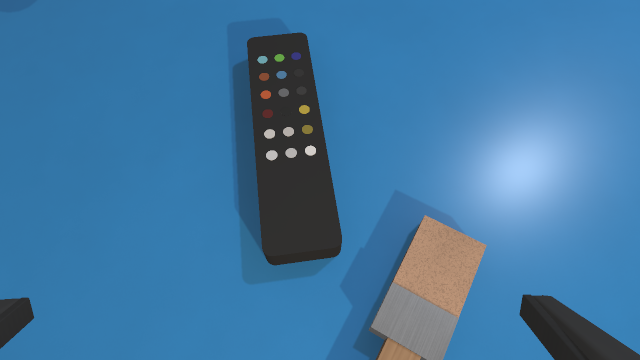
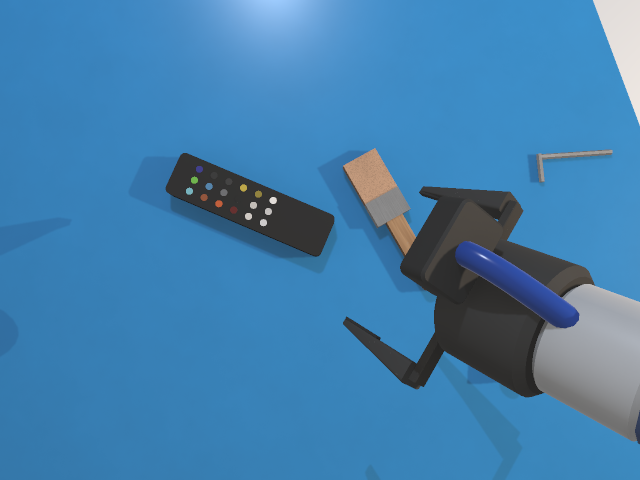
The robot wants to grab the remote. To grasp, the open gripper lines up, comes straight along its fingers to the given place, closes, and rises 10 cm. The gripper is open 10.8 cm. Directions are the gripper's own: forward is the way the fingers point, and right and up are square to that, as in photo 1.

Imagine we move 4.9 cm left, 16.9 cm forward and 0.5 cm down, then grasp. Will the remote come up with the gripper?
No.
